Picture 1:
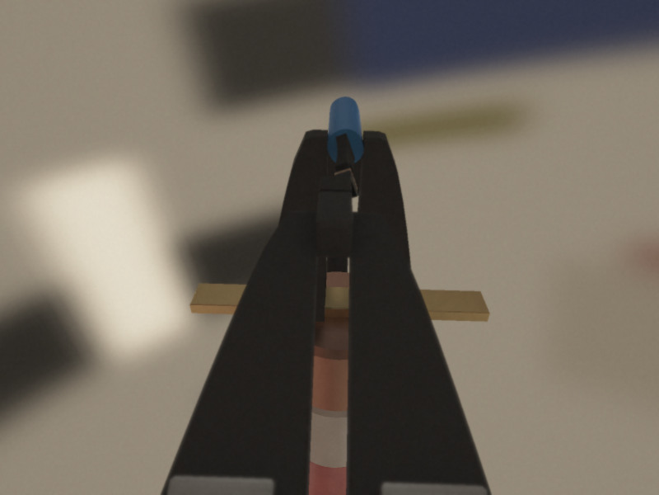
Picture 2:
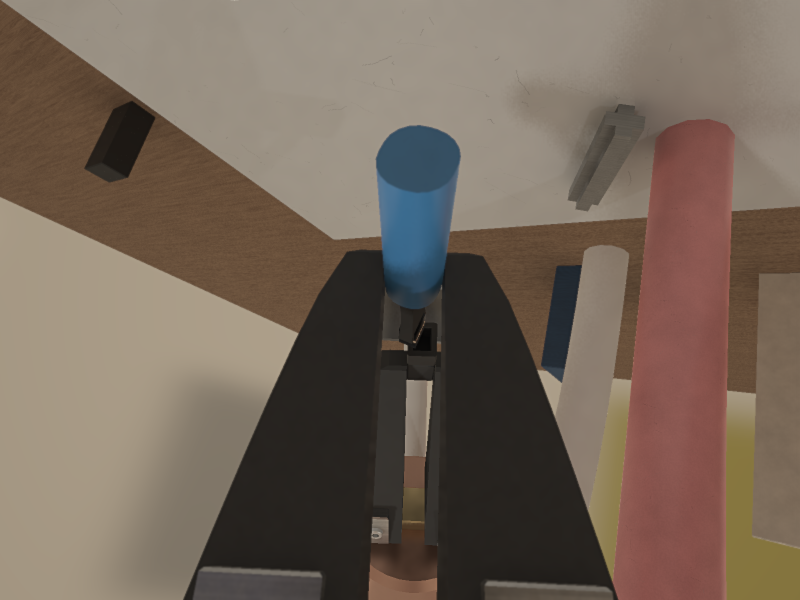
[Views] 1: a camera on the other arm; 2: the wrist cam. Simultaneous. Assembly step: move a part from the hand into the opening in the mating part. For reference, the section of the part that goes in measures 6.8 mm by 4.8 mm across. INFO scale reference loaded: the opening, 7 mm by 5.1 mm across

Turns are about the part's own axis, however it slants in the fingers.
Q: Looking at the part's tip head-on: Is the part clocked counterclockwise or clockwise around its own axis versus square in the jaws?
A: Counterclockwise

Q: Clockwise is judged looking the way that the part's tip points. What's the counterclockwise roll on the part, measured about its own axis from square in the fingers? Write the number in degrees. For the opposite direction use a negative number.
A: -21

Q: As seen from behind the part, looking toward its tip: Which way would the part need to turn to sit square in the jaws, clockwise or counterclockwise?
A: Counterclockwise
